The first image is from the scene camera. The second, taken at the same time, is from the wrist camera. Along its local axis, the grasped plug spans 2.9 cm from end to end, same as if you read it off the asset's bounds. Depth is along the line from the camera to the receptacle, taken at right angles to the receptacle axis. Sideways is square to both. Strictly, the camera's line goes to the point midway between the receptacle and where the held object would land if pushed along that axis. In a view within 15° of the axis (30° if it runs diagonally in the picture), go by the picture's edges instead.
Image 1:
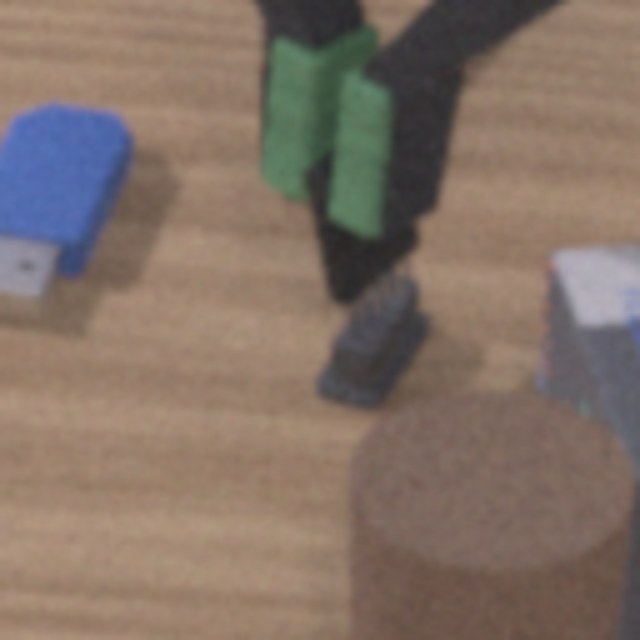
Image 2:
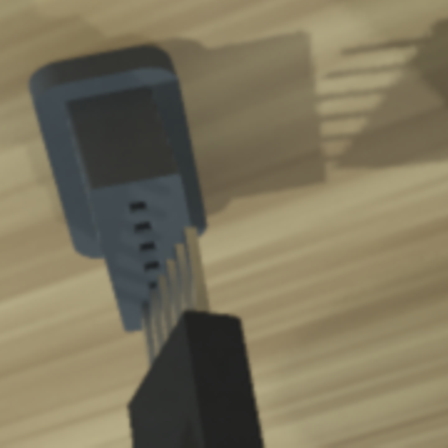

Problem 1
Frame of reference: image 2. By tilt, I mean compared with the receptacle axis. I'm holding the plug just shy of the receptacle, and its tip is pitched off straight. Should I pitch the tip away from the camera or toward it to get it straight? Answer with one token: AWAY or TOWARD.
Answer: AWAY
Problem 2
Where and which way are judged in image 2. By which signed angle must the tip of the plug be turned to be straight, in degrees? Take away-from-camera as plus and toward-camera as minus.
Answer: +5°
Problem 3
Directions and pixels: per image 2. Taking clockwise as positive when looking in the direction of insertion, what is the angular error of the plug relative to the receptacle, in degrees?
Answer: 18°
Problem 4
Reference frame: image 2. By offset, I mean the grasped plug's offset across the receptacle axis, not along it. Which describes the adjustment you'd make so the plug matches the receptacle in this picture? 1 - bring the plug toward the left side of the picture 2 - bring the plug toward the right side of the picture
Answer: 1
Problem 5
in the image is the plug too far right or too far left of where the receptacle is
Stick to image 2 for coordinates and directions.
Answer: too far right
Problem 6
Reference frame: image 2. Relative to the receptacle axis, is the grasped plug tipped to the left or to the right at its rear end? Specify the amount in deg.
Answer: 9° left
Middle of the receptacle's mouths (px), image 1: (376, 311)
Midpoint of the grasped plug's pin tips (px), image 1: (381, 306)
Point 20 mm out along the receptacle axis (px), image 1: (380, 195)
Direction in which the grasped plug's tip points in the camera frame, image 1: [0.08, 0.79, 0.61]
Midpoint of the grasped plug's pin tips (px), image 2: (166, 269)
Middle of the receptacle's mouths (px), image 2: (151, 257)
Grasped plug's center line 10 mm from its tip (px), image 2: (191, 430)
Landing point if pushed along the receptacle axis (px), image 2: (161, 254)
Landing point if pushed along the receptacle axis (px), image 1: (381, 312)
